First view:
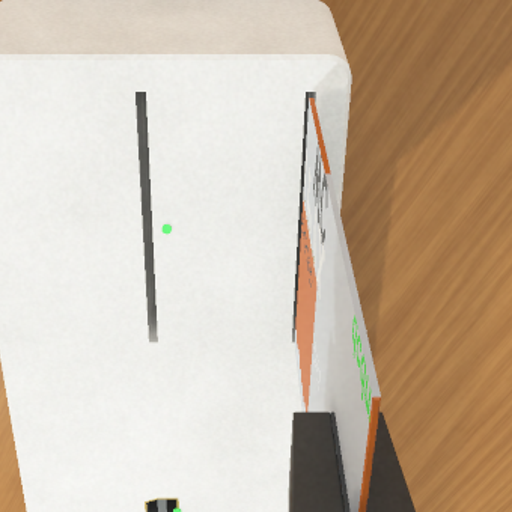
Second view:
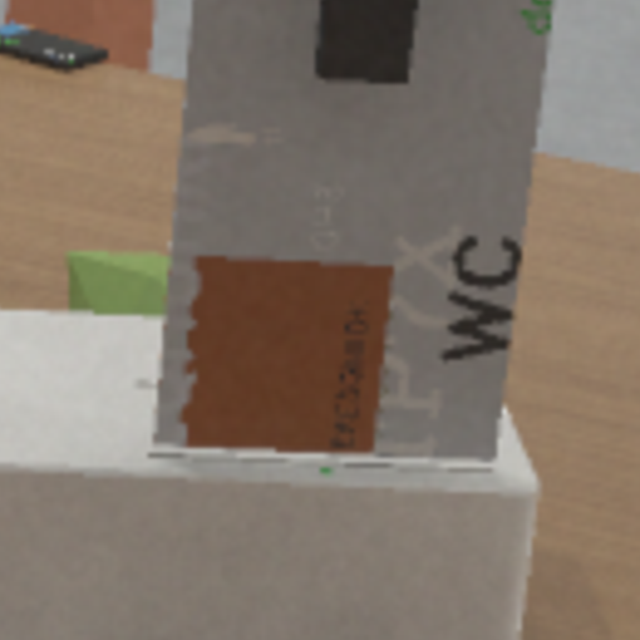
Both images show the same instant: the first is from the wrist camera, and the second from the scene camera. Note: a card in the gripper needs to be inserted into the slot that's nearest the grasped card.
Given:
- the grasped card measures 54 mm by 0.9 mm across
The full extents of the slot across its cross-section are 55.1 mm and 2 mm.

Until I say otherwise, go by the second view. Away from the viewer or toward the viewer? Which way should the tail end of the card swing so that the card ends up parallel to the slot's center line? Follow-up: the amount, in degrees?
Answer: 0 degrees

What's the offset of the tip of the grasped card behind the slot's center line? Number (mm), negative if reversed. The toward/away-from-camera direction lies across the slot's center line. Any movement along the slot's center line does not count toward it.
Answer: +0.1

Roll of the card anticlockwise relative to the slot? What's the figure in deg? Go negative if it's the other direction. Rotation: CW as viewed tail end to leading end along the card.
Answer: 0
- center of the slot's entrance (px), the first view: (303, 228)
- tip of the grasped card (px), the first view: (303, 232)
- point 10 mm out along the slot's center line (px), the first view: (306, 253)
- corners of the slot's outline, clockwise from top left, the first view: (305, 94), (316, 94), (300, 341), (291, 341)
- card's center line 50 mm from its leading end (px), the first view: (327, 389)
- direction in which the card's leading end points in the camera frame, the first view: [0.00, -0.59, 0.81]
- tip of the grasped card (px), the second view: (324, 453)
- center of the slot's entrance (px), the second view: (323, 463)
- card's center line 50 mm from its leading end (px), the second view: (357, 147)
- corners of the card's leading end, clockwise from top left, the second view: (161, 444), (485, 460), (486, 462), (162, 446)
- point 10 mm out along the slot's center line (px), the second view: (329, 403)
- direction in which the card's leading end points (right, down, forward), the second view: [-0.08, 0.92, 0.39]
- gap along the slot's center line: 1.6 mm
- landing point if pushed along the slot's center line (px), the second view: (323, 463)
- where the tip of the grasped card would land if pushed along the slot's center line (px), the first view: (302, 228)

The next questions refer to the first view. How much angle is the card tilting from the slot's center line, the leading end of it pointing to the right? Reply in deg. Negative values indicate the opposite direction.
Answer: 0
